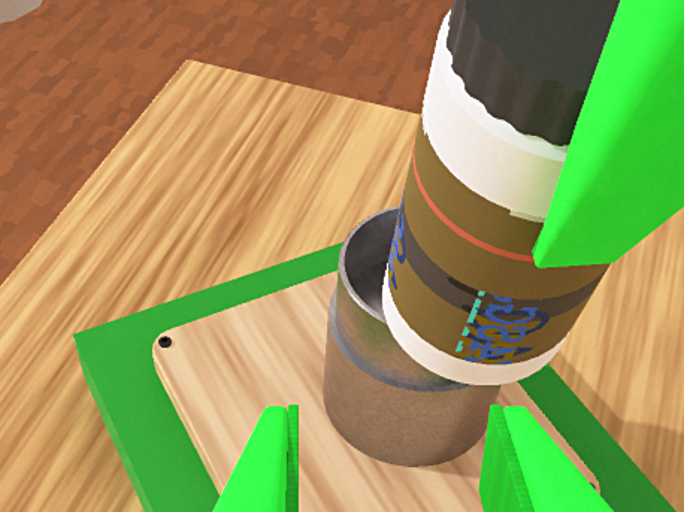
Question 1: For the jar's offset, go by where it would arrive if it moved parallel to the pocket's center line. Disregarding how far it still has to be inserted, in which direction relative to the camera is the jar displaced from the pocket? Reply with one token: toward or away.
toward

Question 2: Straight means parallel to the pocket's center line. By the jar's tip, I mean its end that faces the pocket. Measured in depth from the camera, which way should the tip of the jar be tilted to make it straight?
Toward the camera

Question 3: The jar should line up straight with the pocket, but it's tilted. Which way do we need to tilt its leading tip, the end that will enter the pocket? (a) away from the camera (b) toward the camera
b

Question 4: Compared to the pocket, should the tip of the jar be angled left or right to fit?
Right.

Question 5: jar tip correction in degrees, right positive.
4

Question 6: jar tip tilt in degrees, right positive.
-4

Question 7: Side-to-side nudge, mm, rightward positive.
-13 mm

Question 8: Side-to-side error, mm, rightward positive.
13 mm

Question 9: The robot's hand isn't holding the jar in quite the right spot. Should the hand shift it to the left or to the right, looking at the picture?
It should shift it to the left.
